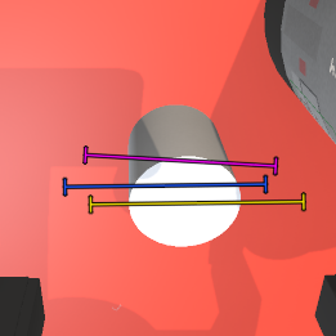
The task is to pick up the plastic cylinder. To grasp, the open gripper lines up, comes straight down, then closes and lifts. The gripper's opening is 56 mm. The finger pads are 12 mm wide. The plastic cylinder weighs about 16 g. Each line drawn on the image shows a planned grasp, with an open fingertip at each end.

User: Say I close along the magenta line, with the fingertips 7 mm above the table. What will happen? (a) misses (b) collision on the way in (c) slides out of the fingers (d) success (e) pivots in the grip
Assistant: d
